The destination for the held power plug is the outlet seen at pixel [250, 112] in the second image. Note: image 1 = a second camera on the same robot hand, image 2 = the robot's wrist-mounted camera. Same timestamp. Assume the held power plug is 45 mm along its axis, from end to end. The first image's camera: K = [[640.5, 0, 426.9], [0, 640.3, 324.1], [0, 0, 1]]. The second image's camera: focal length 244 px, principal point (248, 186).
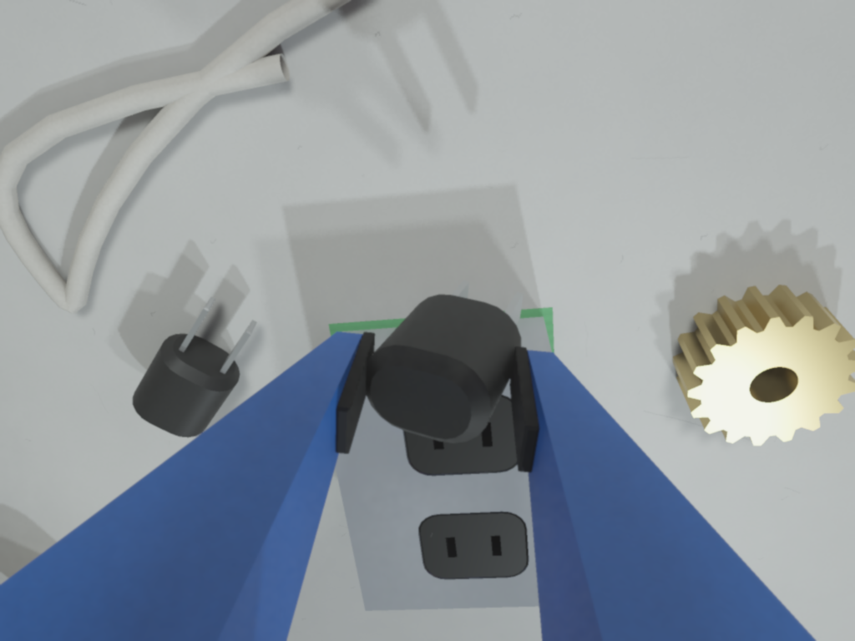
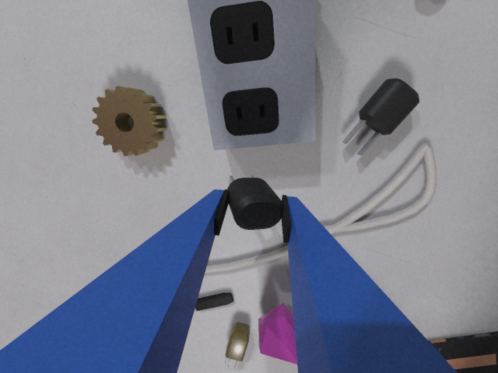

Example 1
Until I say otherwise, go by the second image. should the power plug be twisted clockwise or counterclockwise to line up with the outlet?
counterclockwise

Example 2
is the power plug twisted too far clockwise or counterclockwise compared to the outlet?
clockwise

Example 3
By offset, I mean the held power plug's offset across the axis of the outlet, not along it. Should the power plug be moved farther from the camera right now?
No

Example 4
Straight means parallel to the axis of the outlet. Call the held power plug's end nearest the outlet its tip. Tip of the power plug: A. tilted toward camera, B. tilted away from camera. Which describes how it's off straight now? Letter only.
B

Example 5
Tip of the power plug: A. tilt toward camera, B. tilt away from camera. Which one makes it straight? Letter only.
A

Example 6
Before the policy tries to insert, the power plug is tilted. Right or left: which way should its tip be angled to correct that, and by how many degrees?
Right, 16 degrees

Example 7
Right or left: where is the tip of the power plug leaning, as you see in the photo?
left

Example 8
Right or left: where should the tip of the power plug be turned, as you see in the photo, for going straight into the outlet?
right
